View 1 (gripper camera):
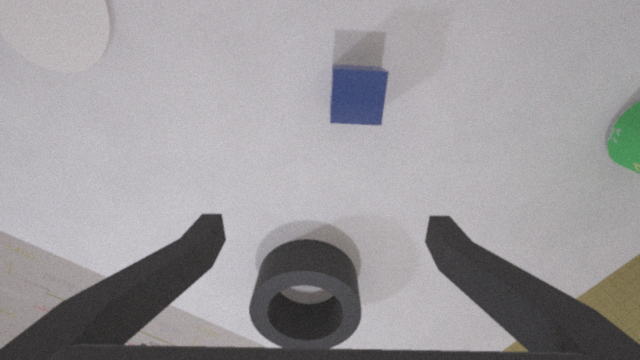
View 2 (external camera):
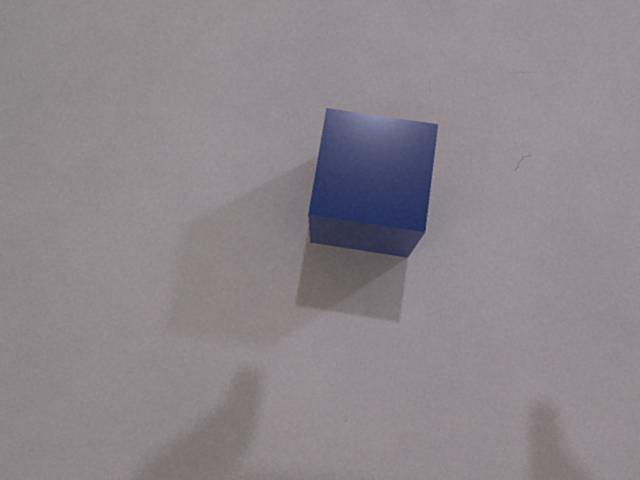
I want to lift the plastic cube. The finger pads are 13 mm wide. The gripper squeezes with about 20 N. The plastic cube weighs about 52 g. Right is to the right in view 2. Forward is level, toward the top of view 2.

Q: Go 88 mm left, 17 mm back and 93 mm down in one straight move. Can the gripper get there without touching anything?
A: Yes.
